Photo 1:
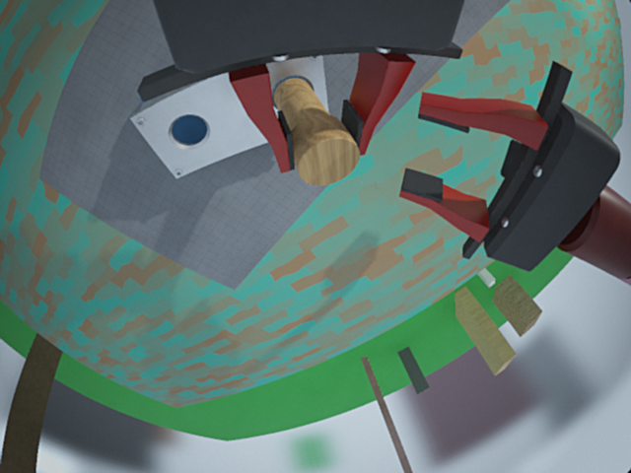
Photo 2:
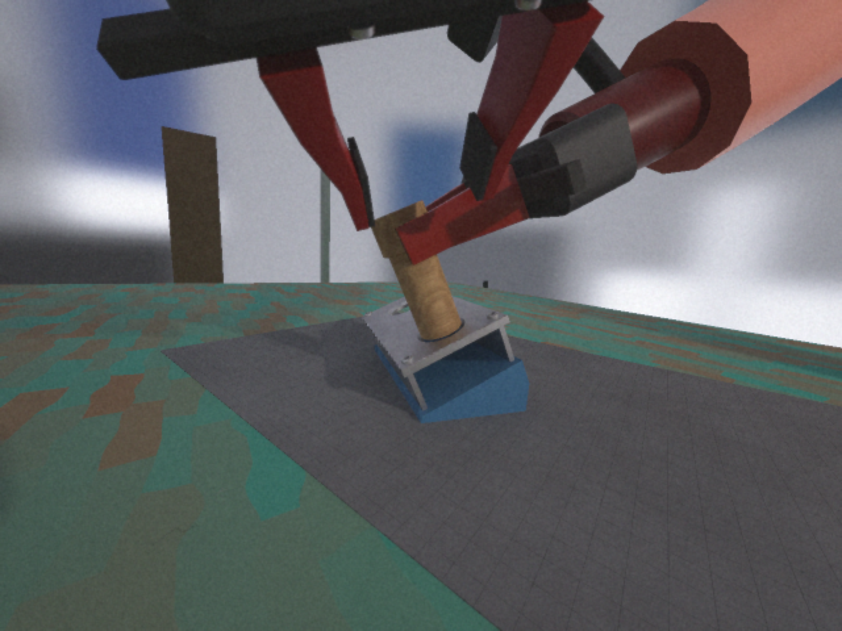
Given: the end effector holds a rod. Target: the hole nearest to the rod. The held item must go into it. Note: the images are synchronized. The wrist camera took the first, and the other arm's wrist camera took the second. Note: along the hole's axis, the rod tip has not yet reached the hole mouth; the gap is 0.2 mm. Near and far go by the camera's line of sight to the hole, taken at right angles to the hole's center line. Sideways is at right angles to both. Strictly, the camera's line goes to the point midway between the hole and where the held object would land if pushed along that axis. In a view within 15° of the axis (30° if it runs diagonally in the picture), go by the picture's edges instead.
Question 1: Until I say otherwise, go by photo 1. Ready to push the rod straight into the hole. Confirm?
Yes. It's lined up and straight, so push it straight in.
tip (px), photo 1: [292, 94]
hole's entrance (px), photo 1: [292, 94]
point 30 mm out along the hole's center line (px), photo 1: [306, 118]
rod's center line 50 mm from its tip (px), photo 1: [317, 139]
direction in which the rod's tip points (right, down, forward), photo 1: [-0.29, -0.83, 0.47]
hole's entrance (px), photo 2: [440, 328]
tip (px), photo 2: [440, 328]
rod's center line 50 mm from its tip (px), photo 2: [408, 245]
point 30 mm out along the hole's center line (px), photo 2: [422, 280]
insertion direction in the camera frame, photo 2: [0.36, 0.88, 0.29]
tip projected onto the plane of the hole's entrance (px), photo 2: [440, 328]
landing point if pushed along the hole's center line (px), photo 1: [292, 94]
